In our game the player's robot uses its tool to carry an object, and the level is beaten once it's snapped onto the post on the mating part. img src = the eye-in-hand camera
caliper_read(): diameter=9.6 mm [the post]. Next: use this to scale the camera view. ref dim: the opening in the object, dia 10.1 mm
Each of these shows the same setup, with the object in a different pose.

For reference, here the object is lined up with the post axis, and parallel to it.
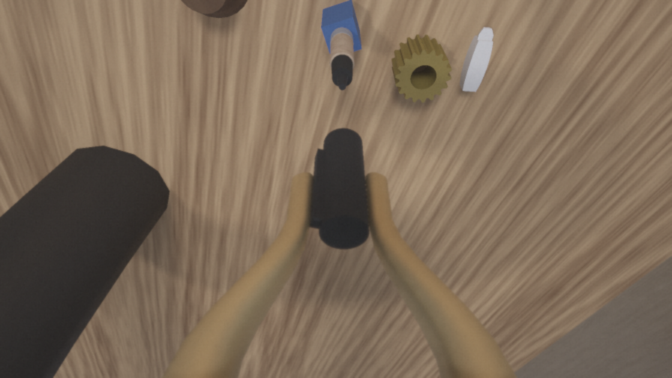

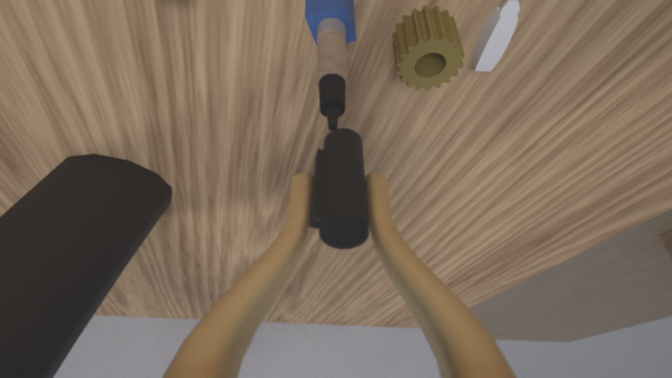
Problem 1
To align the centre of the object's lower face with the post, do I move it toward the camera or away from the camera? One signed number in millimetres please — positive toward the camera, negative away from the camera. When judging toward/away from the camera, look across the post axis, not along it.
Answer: 2
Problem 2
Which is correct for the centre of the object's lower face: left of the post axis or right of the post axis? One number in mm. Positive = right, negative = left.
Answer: 3
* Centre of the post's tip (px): [332, 128]
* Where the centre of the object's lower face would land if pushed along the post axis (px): [342, 131]
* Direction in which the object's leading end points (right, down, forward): [0.00, -0.68, 0.74]

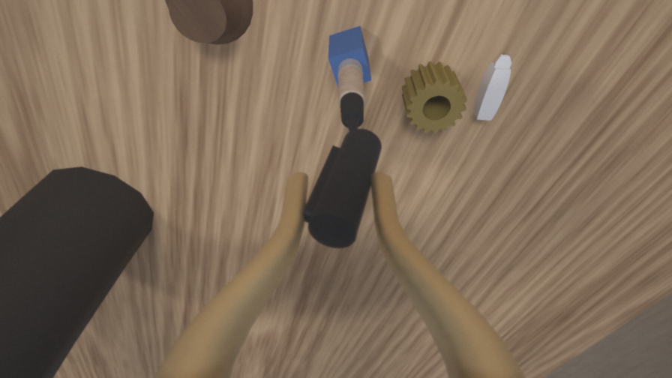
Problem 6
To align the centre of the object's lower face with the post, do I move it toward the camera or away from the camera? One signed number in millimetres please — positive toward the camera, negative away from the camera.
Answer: -5
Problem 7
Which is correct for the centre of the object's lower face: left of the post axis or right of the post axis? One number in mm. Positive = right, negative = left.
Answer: 3
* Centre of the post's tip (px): [353, 131]
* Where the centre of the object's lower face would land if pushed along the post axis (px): [360, 118]
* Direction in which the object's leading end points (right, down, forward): [0.24, -0.66, 0.71]

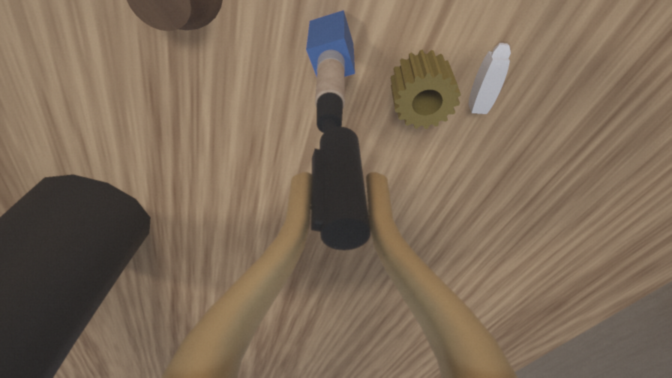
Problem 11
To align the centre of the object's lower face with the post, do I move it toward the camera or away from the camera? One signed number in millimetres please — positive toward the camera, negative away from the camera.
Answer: 0
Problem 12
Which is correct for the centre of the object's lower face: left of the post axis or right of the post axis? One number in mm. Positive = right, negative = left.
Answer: 3
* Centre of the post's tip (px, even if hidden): [328, 139]
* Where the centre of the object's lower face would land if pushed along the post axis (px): [339, 139]
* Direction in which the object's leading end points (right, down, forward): [-0.04, -0.70, 0.71]

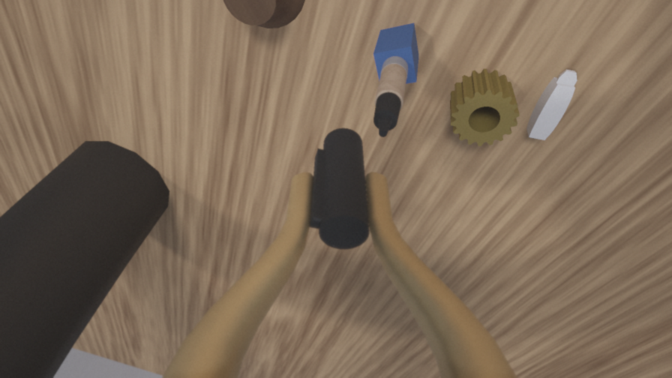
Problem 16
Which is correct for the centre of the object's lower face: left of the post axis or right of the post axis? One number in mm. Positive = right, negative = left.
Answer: -12
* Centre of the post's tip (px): [382, 133]
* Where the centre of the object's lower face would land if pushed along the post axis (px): [348, 126]
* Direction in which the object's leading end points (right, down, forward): [0.00, -0.68, 0.74]

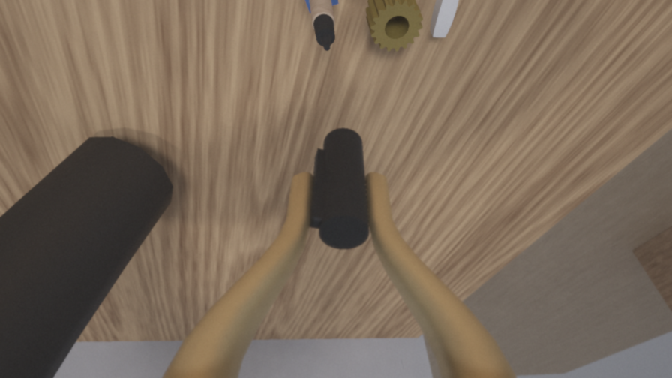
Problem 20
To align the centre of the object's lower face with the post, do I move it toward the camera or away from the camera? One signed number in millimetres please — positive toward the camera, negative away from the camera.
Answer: -5
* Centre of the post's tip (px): [327, 47]
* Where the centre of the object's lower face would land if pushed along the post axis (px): [327, 37]
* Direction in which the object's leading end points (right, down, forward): [0.00, -0.68, 0.74]

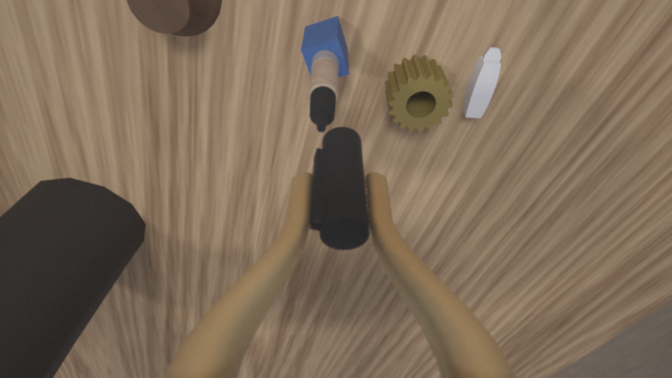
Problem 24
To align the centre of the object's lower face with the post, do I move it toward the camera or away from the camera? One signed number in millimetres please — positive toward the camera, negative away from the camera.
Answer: 2
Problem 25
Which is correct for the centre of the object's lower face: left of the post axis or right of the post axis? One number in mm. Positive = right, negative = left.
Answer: 7
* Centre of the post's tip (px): [321, 128]
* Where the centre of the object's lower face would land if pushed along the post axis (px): [341, 134]
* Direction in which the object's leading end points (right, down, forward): [-0.01, -0.70, 0.71]

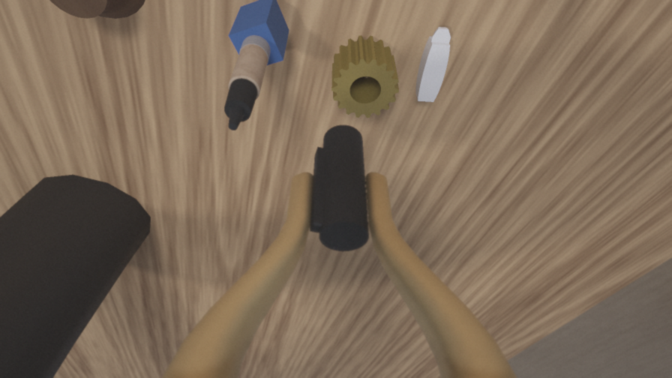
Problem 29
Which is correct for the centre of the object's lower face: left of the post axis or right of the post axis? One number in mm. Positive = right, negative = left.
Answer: 35
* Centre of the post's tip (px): [232, 126]
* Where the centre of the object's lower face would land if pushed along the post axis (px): [342, 139]
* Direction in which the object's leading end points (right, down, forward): [0.00, -0.74, 0.68]
